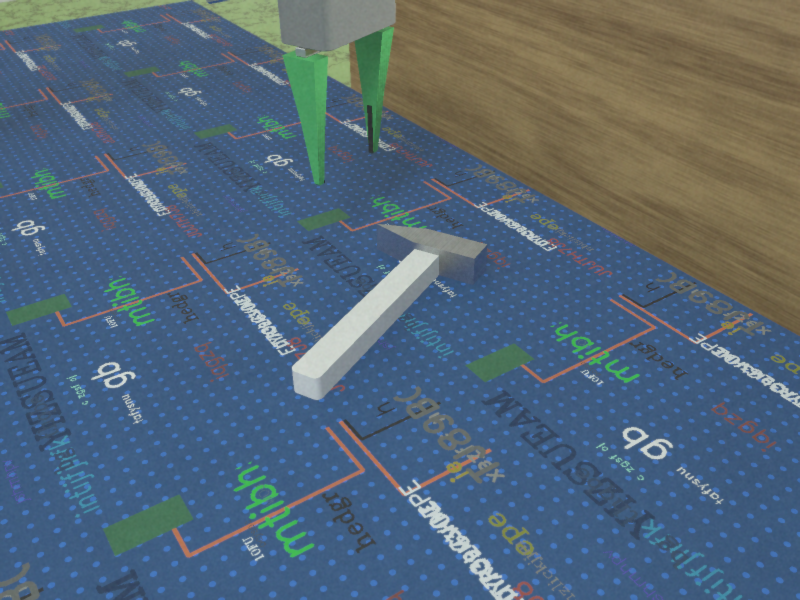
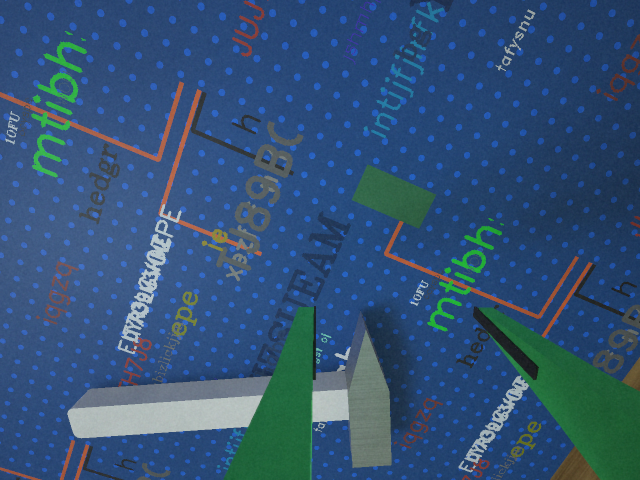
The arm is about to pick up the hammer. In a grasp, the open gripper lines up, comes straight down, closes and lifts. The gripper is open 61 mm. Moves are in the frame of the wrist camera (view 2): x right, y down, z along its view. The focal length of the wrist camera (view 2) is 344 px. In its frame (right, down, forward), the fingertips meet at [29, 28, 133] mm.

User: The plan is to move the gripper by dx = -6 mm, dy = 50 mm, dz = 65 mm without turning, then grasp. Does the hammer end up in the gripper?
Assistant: Yes.
